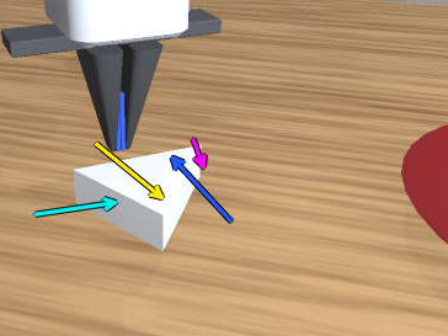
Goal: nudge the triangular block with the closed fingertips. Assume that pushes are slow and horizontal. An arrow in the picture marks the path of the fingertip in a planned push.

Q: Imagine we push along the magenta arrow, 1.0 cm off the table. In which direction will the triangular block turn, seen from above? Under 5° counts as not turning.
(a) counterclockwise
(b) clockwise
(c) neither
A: b
